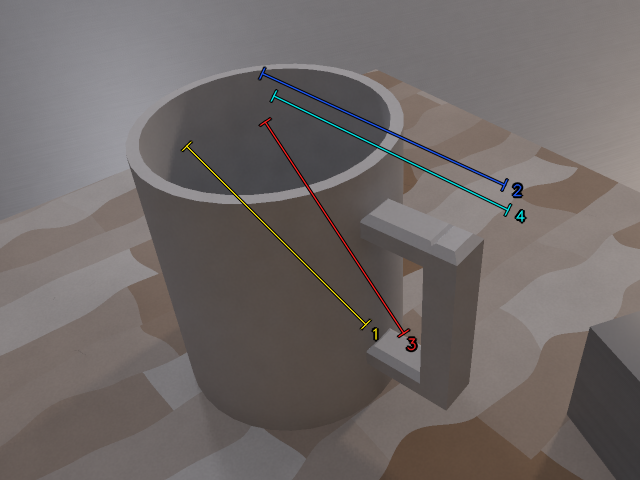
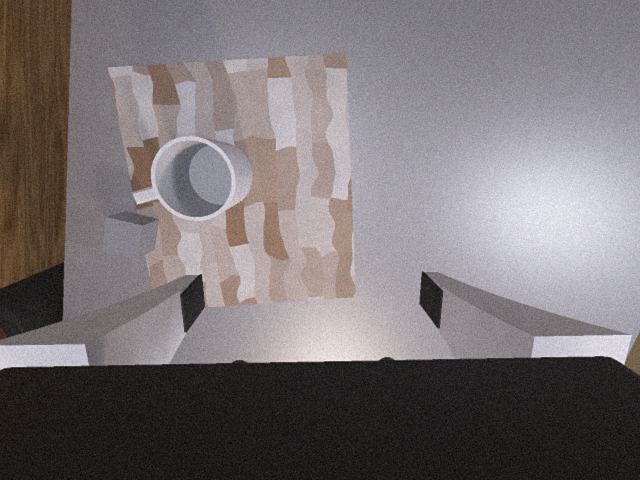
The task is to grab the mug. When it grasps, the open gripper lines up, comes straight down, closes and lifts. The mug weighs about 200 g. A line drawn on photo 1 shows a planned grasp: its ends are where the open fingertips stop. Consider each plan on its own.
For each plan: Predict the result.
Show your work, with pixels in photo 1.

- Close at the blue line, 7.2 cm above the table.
Open fingertips: (262, 73) and (504, 185)
Way in: clear.
The fingers overlap it by 1.5 cm from their tips.
They meet a corner or a slope.
That's too steep for friction to hold.
Answer: It slips out as the fingers close.

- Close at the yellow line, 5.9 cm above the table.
Open fingertips: (186, 146) and (365, 324)
Way in: clear.
The fingers overlap it by 2.9 cm from their tips.
Width at the pads: 7.4 cm
Once gripped, the pads press on it head-on.
Weight: about 200 g
Center of mass: (299, 268), 1.3 cm horizontally from the middle of where it's gripped
The pads can hold that.
Answer: It's held firmly, and lifts cleanly.

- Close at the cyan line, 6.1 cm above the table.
Open fingertips: (273, 96) and (507, 210)
Way in: clear.
The fingers overlap it by 2.6 cm from their tips.
They meet a corner or a slope.
That's too steep for friction to hold.
Answer: It slips out as the fingers close.
